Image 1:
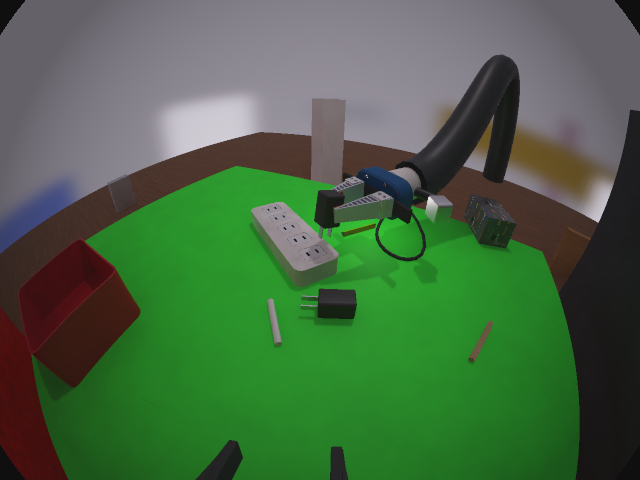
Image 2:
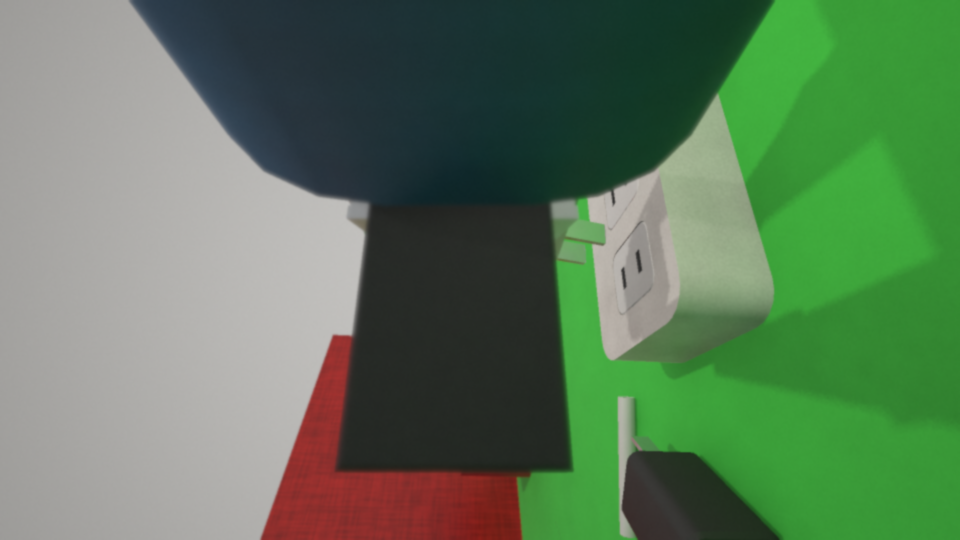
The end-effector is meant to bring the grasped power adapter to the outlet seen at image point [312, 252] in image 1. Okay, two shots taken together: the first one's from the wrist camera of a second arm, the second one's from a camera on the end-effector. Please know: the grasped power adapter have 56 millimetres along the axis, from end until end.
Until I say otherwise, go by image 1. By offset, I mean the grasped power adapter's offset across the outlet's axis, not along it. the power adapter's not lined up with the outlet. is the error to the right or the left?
to the right

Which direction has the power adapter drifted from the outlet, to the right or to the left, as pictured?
It has drifted to the right.

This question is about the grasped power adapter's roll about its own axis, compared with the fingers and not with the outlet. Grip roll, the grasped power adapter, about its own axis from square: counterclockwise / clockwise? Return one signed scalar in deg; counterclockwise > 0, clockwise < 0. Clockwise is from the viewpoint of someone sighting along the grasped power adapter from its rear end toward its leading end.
0

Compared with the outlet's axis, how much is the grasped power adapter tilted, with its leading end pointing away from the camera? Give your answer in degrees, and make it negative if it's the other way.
-7

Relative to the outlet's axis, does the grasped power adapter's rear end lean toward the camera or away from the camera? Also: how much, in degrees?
7° away

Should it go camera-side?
Yes.

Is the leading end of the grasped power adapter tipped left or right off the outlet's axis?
Left

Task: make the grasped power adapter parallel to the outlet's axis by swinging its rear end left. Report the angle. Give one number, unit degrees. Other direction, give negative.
+6
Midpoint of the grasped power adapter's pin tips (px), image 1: x=324, y=237
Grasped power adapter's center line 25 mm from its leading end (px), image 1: x=327, y=218
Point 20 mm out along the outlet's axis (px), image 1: x=312, y=239
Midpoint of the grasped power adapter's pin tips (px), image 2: x=594, y=245
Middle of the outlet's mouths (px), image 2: x=631, y=270
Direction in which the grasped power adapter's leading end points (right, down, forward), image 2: [0.97, 0.16, 0.18]
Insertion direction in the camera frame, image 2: [1.00, 0.05, 0.06]
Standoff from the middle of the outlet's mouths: 17.7 mm
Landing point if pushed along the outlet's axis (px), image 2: x=652, y=248
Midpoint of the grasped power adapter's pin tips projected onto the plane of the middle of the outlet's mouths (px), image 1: x=324, y=248

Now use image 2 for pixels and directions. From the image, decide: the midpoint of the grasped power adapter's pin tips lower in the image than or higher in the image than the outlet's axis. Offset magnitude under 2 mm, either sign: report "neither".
Higher

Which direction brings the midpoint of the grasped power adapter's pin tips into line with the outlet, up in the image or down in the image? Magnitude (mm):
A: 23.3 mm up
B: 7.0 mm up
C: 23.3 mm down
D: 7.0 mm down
D

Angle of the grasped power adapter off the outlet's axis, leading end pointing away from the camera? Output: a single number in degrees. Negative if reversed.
+7
